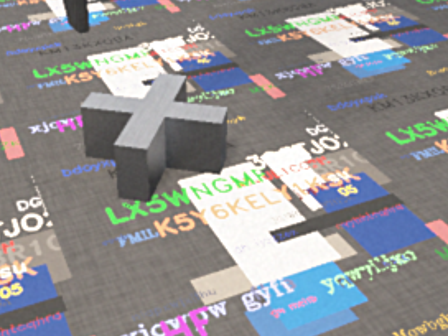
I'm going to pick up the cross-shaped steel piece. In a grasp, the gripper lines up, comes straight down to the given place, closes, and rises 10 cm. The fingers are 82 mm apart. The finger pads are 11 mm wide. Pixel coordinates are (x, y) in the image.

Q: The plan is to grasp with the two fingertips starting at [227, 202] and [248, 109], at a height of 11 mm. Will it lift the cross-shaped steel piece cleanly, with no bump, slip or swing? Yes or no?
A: No
